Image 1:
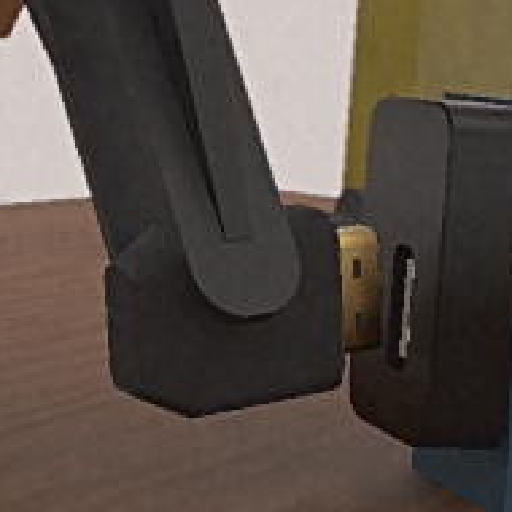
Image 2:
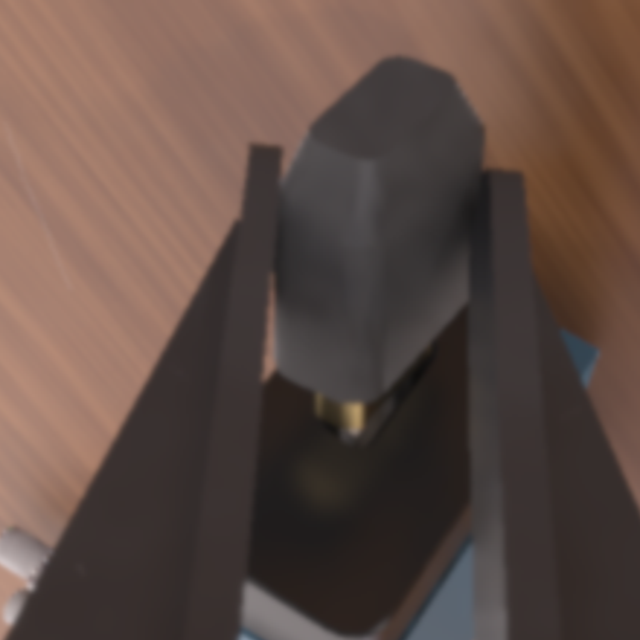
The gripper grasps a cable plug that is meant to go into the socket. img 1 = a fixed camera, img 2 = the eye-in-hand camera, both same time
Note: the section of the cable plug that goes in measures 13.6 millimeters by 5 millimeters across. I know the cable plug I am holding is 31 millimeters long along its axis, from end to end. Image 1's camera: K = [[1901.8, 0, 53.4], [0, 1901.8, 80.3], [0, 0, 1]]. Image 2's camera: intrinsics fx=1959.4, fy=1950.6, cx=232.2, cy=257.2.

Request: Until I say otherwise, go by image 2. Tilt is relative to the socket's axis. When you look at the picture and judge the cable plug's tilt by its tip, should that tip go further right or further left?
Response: The tip should go further left.

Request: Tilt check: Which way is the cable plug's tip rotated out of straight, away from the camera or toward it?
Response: The tip is rotated 12.6° toward the camera.

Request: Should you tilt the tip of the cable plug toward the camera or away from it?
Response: away

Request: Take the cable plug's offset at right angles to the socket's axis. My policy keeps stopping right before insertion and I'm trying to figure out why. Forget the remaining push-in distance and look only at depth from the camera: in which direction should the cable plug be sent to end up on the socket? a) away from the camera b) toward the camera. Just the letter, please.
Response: a

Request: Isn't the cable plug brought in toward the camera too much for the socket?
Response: Yes

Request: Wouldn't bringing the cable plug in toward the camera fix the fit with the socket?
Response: No

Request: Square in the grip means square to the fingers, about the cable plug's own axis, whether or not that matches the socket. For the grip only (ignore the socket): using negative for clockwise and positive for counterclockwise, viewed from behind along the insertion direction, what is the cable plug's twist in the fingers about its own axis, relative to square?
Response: -31.3°

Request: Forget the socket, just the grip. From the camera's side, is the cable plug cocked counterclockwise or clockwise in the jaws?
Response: clockwise

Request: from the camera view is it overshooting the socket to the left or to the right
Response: to the left

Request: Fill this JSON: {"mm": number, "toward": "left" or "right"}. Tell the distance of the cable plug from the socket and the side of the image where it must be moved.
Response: {"mm": 1, "toward": "right"}

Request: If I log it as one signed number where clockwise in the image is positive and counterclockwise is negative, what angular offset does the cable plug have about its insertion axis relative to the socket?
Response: 2.0°

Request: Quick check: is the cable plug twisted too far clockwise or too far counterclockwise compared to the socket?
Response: clockwise

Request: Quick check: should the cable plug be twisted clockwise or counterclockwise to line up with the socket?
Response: counterclockwise
